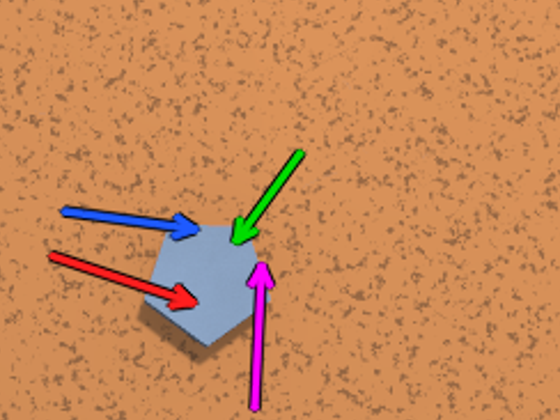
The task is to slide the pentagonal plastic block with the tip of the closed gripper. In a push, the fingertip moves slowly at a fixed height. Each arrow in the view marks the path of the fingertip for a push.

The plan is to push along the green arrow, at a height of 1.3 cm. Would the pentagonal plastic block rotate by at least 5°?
No.
